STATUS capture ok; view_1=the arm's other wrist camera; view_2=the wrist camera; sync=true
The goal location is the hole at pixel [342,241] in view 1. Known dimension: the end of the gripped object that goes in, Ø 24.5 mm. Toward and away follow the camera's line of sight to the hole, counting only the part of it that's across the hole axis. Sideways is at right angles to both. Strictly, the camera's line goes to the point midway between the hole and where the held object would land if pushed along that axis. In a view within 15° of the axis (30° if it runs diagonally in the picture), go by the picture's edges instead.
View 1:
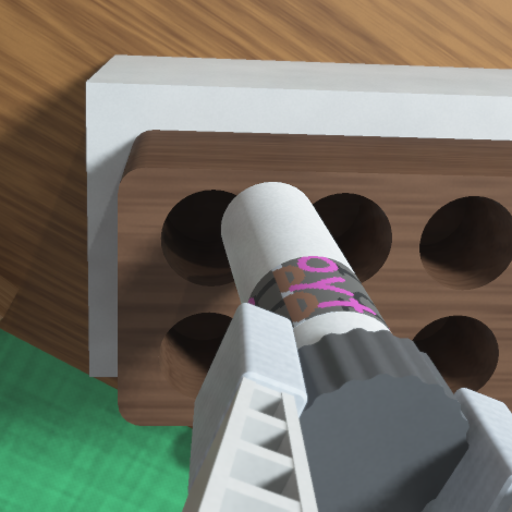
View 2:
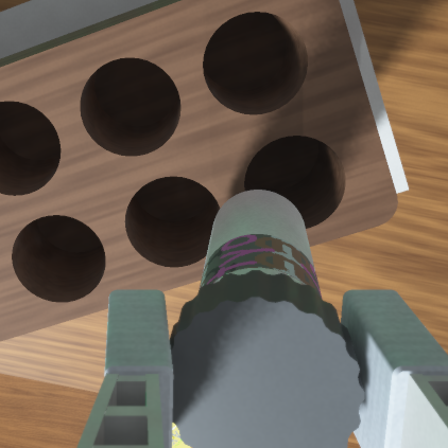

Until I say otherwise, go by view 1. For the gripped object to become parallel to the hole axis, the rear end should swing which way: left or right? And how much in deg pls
left, 1°
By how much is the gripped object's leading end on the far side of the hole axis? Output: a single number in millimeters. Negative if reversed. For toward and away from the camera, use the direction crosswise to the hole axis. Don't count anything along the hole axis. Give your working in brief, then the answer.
View 1: tip at (267, 224), hole at (342, 241)
View 2: tip at (258, 233), hole at (173, 222)
Let g be the gap along the axis, d the offset away from view 1's camera, and s the offset to the right in view 1
s ≈ -15.4 mm
In view 1 it looks -13.4 mm out along the axis: 0.41 g + 0.91 d + 0.09 s = -13.4
In view 2 it looks 2.6 mm out along the axis: 0.37 g - 0.61 d + 0.7 s = 2.6
Solving: g = 8.3 mm, d = -16.9 mm
Answer: -16.9
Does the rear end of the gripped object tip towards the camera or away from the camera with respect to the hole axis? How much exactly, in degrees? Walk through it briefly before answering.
Tip at (267, 224)
50 mm back along its center line: (319, 340)
If it were straight, that would be at (299, 312)
The difference has a component of 35.4 px away from the camera
At about 4.81 px/mm, that's 35.4 / 4.81 = 7.4 mm
Its rear end leans asin(7.4 / 50) = 9° that way, so its tip points towards the camera
Answer: away, 9°
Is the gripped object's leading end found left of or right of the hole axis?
left
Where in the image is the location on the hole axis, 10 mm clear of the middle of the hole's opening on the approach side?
(350, 255)
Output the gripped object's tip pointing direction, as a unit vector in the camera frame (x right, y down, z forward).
[-0.14, -0.38, 0.91]
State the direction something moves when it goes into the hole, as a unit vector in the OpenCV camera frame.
[-0.06, -0.27, 0.96]
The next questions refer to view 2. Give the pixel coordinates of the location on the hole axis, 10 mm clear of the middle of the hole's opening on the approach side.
(173, 236)
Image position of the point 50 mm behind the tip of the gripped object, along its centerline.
(259, 310)
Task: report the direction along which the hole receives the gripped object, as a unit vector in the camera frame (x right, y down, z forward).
[0.06, -0.24, 0.97]
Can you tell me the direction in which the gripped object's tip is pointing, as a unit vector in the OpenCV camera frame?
[0.19, -0.15, 0.97]
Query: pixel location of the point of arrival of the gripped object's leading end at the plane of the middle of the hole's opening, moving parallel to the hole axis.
(255, 221)
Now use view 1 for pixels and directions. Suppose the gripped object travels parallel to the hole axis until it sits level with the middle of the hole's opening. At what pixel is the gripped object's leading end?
(264, 214)
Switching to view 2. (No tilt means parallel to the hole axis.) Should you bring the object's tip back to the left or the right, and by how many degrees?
The left, 6°
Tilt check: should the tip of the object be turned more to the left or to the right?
left
